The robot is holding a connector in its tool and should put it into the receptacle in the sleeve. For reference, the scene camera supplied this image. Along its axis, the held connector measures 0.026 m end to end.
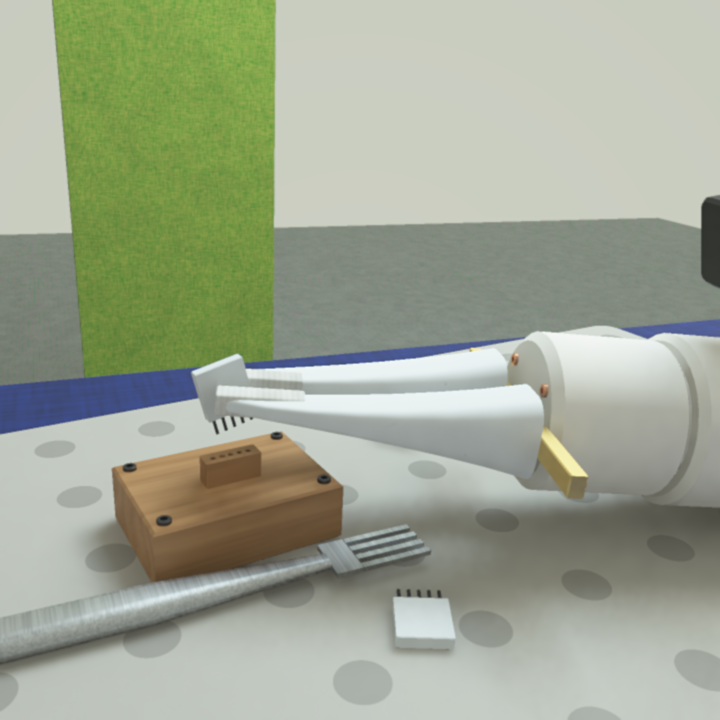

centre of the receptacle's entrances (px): (230, 454)
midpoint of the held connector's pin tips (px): (234, 426)
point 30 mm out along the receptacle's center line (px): (229, 379)
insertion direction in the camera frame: [-0.05, 0.94, 0.35]
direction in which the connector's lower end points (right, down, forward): [0.19, 0.90, 0.40]
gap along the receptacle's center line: 10 mm
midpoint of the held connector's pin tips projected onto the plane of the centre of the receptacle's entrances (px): (235, 449)

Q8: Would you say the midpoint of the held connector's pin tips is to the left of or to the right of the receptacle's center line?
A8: right

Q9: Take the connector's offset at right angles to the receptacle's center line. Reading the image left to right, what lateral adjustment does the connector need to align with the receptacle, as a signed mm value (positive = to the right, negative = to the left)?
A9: -2 mm

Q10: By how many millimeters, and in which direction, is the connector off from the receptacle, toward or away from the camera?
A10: 3 mm away from the camera

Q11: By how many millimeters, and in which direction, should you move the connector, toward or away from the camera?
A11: 3 mm toward the camera

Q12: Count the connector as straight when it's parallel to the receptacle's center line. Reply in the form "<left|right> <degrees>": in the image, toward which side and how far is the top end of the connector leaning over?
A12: left 14

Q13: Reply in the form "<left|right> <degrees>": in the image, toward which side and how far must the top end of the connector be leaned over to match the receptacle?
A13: right 14

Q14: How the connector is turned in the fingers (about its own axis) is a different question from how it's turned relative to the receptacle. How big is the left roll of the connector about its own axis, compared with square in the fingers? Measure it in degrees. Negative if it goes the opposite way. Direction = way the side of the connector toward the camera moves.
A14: -24

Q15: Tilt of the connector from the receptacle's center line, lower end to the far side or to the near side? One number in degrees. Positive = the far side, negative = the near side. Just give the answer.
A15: 1

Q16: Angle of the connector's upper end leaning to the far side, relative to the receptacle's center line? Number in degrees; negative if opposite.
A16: -1
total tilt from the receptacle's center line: 14°
